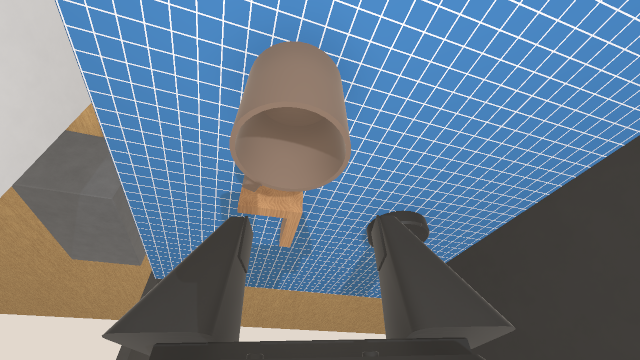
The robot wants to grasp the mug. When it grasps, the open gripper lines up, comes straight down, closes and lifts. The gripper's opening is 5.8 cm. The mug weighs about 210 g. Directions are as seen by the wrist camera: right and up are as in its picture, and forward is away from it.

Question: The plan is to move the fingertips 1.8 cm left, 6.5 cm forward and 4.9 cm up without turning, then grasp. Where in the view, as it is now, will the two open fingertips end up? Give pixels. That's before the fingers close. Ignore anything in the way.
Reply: (249, 140) and (330, 140)

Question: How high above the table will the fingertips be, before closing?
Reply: 6.8 cm

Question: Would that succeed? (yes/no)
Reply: no
